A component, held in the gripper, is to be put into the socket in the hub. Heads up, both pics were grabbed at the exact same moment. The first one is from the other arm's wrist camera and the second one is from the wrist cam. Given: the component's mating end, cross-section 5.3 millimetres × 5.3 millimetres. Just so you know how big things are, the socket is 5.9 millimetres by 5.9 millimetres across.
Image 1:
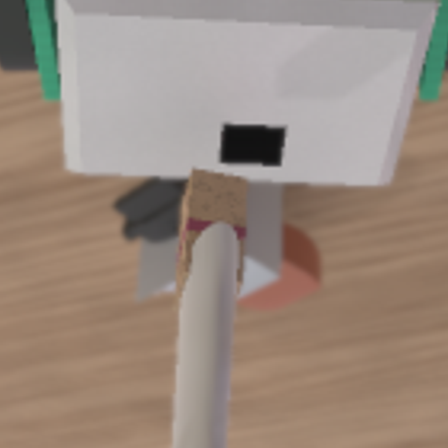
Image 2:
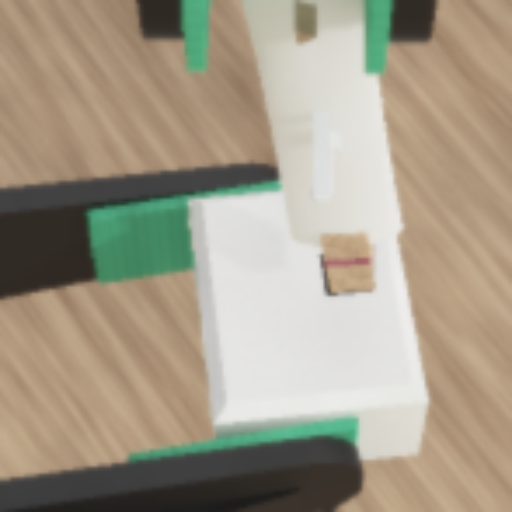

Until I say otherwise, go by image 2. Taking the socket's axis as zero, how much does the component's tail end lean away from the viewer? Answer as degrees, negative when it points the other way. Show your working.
Leading end at x=353, y=272
30 mm back along its center line: x=328, y=128
If it were straight, that would be at x=367, y=113
The difference has a component of 16.5 px toward the viewer
At about 7.75 px/mm, that's 16.5 / 7.75 = 2.1 mm
Its tail end leans asin(2.1 / 30) = 4° that way, so its leading end points away from the viewer
Answer: -4
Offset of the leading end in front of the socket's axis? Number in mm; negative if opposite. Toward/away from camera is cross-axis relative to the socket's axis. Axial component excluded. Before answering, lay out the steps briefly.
Image 2: leading end at x=353, y=272, socket at x=346, y=273
Image 1: leading end at x=214, y=191, socket at x=252, y=145
Let g be the gap along the axis, d the offset away from image 2's camera, and s the offset to the right in image 2
s ≈ 0.8 mm
In image 2 it looks 0.1 mm out along the axis: 0.55 g + 0.84 d = 0.1
In image 1 it looks 4.2 mm out along the axis: 0.79 g + 0.18 d + 0.59 s = 4.2
Solving: g = 5.5 mm, d = -3.5 mm
Answer: +3.5
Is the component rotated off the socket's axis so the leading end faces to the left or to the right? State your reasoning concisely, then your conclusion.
Leading end at x=353, y=272
30 mm back along its center line: x=328, y=128
If it were straight, that would be at x=367, y=113
The difference has a component of 37.5 px to the left
At about 9.76 px/mm, that's 37.5 / 9.76 = 3.8 mm
Its tail end leans asin(3.8 / 30) = 7° that way, so its leading end points to the right
Answer: Right
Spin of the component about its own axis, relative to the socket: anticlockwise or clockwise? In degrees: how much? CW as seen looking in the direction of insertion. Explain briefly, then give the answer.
Across its leading end, its midline runs from x=331, y=273 to x=375, y=271
Matched to the socket, that would run from x=331, y=276 to x=374, y=268
So it's rolled about 8° clockwise
Answer: 8 deg clockwise
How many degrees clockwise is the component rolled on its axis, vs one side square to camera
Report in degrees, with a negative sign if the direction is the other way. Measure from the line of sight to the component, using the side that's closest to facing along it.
+8
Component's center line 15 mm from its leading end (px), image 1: x=206, y=314
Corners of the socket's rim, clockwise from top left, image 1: x=223, y=124, x=286, y=127, x=280, y=165, x=219, y=163
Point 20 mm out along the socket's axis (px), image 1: x=253, y=324
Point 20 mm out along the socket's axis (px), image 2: x=354, y=176
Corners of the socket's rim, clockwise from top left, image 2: x=319, y=255, x=366, y=250, x=374, y=290, x=326, y=295
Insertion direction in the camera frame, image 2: [0.00, 0.48, 0.88]
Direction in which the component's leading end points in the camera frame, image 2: [0.14, 0.42, 0.90]
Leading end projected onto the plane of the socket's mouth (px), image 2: x=350, y=297
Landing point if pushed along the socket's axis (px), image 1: x=214, y=143
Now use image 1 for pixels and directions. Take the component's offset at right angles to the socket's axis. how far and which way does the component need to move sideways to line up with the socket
3.6 mm right
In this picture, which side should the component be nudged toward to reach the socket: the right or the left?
It should be nudged toward the right.
